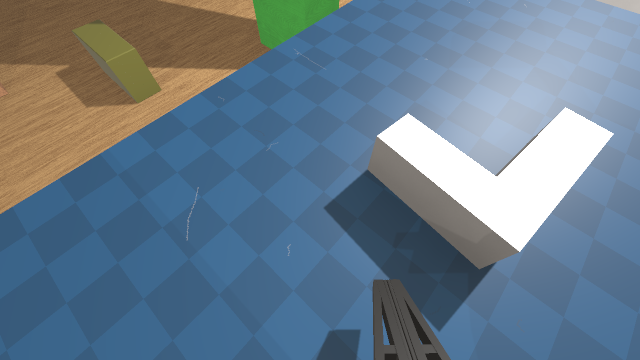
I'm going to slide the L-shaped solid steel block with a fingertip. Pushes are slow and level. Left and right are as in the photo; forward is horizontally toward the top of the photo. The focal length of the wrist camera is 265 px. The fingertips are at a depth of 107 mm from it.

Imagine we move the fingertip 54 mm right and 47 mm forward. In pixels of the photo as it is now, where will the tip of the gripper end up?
(483, 183)

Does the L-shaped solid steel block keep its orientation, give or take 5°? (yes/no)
yes
